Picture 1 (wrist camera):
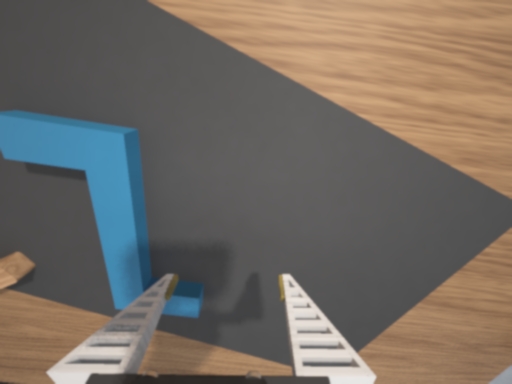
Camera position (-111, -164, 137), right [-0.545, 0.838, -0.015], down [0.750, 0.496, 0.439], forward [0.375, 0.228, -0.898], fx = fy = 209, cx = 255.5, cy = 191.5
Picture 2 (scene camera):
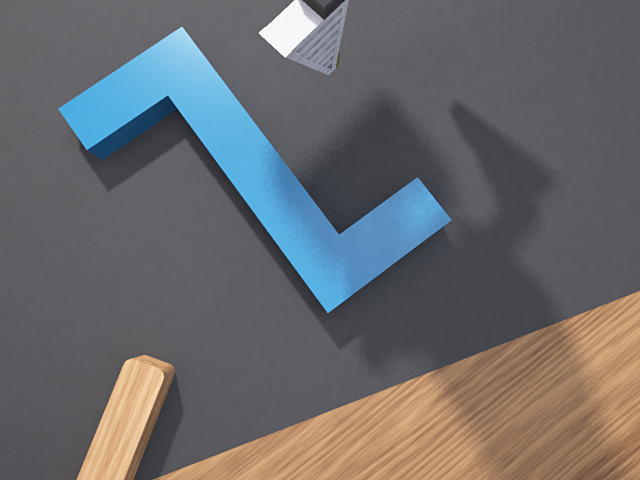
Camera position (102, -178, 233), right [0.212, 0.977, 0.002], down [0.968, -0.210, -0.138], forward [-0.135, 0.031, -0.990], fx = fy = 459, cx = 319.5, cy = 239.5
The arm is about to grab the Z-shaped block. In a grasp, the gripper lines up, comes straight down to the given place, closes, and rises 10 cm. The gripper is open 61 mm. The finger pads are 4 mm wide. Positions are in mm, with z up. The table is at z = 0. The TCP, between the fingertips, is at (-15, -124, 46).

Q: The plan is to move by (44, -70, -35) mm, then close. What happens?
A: It's held firmly, and lifts cleanly.
